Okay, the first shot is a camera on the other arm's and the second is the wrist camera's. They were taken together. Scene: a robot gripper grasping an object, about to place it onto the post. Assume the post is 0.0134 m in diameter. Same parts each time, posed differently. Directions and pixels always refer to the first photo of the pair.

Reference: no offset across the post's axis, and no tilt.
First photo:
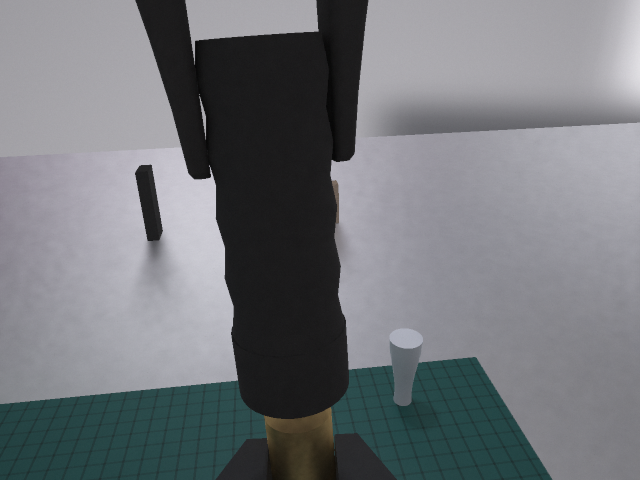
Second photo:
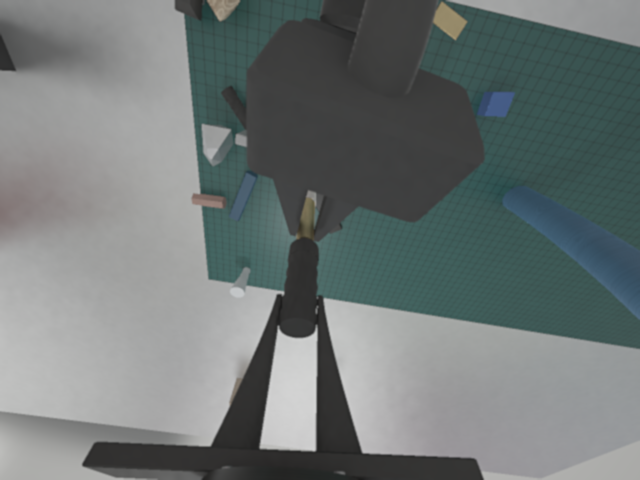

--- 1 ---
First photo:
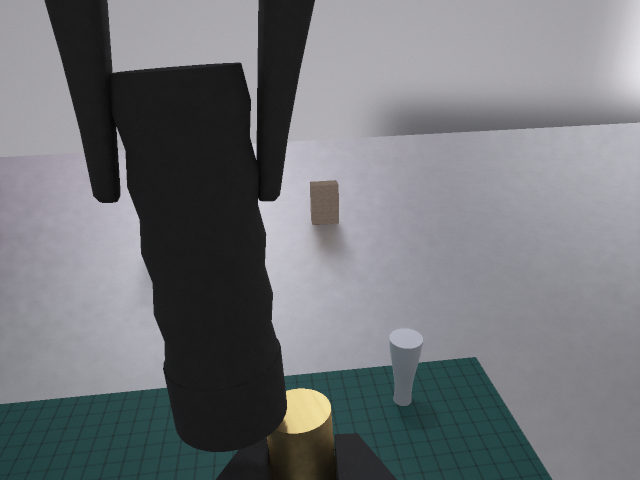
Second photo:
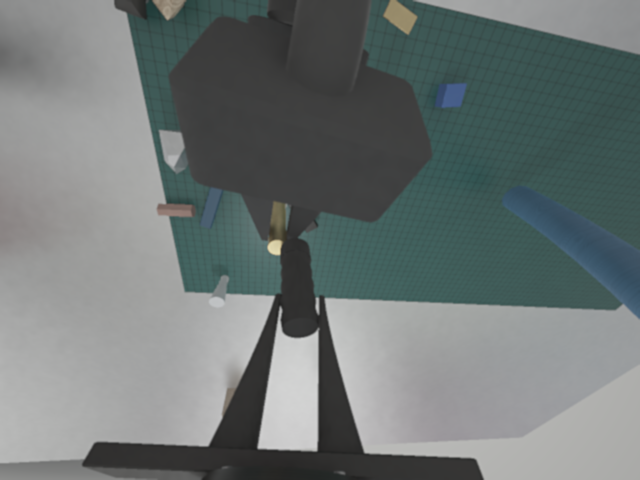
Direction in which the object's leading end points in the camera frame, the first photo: [0.07, 0.93, 0.36]

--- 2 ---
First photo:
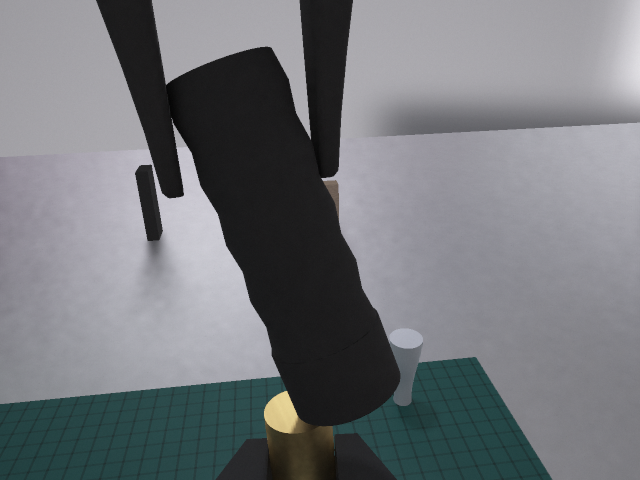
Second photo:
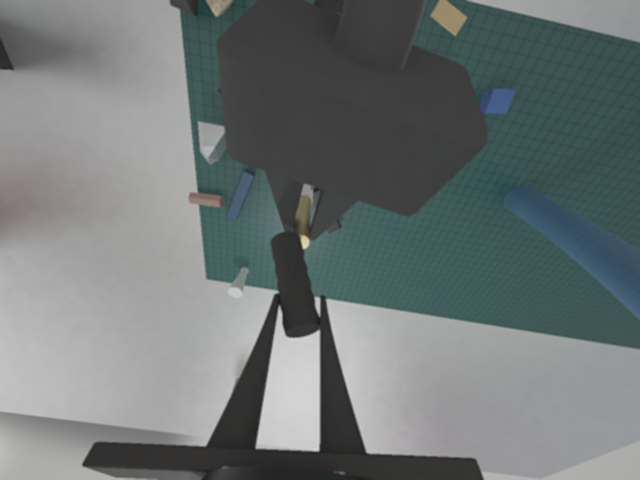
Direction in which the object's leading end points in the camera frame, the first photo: [0.35, 0.91, 0.22]
